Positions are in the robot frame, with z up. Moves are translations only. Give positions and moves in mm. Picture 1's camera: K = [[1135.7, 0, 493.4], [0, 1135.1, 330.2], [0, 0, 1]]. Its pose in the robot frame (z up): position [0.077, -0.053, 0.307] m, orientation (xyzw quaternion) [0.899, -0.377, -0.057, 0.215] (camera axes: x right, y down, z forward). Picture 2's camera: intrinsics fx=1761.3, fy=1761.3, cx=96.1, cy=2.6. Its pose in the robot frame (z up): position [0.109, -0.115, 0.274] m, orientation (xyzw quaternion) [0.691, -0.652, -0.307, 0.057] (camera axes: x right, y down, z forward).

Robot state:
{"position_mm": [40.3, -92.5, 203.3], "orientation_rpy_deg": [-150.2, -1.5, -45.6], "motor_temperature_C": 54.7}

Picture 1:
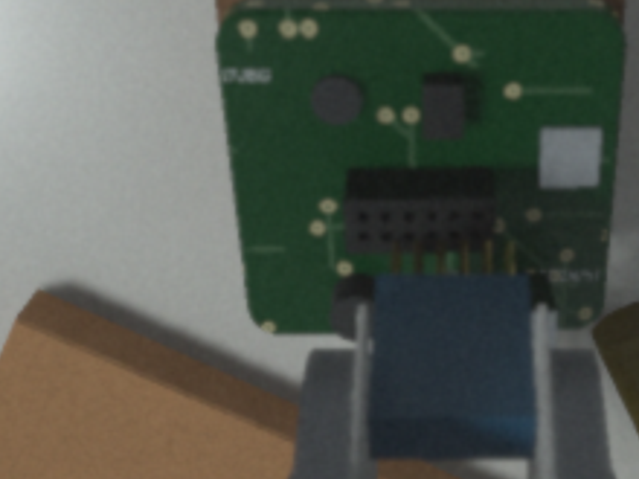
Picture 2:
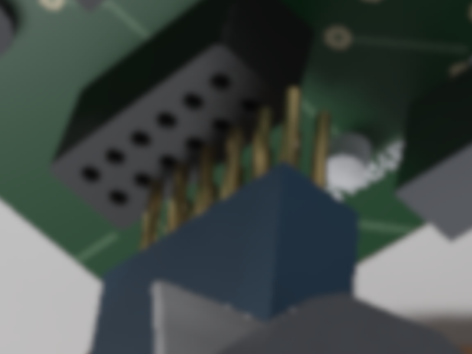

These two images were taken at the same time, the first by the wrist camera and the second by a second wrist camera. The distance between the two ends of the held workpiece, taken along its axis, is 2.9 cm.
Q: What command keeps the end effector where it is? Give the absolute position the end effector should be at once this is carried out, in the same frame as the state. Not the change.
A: [40.3, -92.5, 203.3]
